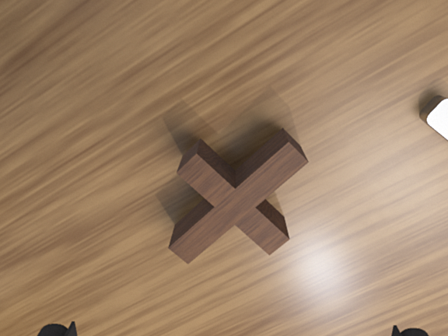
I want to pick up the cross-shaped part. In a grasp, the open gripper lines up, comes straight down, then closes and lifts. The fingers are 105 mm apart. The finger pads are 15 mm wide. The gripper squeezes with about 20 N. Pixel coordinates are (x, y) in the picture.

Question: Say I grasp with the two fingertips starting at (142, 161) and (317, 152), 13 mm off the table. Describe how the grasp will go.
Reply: It's held firmly, and lifts cleanly.
